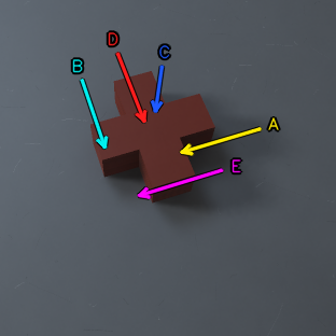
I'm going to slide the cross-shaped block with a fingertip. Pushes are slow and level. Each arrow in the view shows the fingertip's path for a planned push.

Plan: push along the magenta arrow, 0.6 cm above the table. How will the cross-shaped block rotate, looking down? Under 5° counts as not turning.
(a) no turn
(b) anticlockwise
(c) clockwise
c
